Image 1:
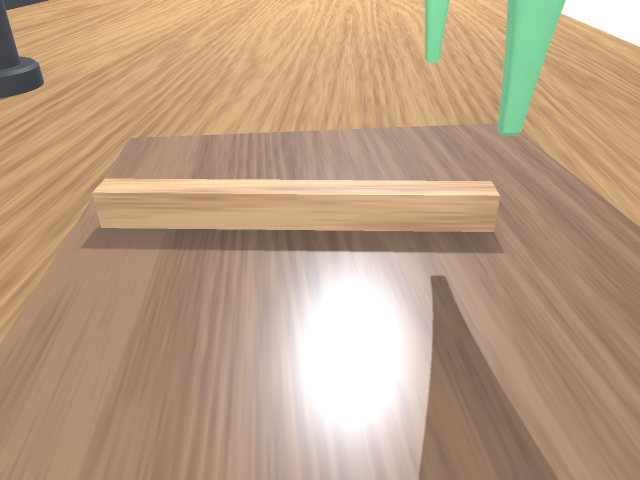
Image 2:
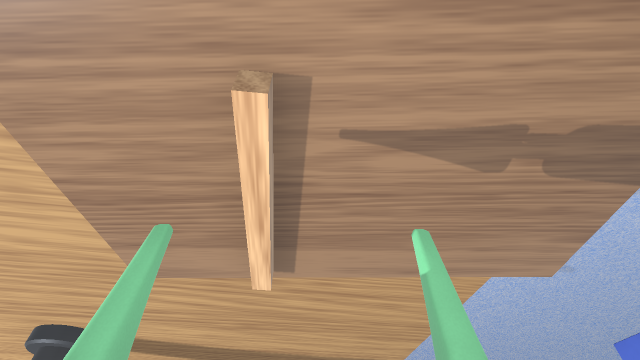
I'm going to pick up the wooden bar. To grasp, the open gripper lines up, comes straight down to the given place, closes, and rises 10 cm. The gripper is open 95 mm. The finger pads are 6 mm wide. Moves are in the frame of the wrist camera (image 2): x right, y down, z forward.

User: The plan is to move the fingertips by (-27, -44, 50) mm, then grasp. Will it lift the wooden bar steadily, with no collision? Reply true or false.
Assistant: true
